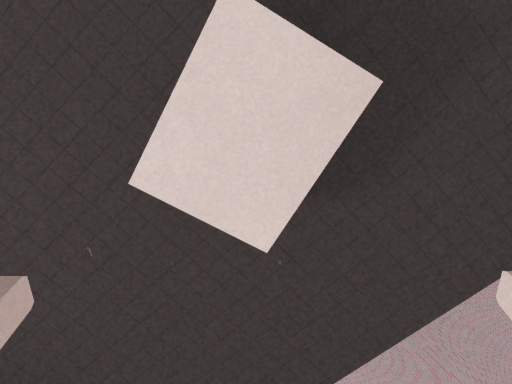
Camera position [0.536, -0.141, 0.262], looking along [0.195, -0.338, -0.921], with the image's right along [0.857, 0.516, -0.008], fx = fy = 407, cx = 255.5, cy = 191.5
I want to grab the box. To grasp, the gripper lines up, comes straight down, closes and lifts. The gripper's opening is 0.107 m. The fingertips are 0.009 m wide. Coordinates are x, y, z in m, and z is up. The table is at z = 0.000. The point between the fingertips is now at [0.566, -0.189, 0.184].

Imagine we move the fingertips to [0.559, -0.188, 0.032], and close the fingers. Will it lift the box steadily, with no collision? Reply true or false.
true

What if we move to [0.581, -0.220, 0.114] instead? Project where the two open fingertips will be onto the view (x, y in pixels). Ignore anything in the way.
[126, 255] and [380, 252]

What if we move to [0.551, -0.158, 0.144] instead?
[86, 106] and [459, 100]
